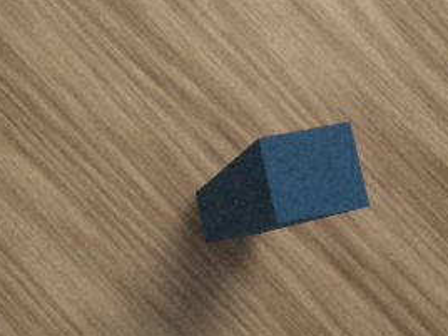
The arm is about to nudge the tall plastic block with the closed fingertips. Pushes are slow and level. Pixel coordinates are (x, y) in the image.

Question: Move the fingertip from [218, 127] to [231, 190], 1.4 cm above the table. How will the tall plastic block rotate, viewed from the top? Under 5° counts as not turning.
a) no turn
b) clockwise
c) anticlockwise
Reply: a
